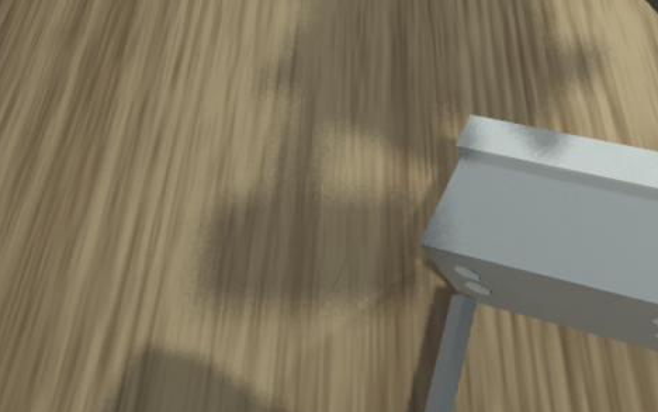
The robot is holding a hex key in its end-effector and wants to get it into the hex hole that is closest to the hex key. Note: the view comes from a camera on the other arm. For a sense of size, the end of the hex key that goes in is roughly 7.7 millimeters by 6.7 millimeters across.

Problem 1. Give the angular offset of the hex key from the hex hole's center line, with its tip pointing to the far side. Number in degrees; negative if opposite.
-4

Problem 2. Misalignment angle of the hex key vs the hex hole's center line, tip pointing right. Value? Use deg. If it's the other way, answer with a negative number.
-11

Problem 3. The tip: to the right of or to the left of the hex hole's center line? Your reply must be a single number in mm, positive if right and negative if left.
2

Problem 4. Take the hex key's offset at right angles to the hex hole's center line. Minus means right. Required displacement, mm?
2 mm

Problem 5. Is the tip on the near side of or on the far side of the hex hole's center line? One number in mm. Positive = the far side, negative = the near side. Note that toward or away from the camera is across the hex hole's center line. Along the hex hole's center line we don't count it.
2
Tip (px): (465, 296)
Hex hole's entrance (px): (467, 273)
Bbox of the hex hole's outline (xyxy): [454, 266, 481, 279]
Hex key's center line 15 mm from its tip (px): (451, 356)
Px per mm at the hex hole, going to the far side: 1.0
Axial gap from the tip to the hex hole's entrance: 5 mm
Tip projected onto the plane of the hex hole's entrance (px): (473, 277)
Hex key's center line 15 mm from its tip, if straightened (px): (441, 353)
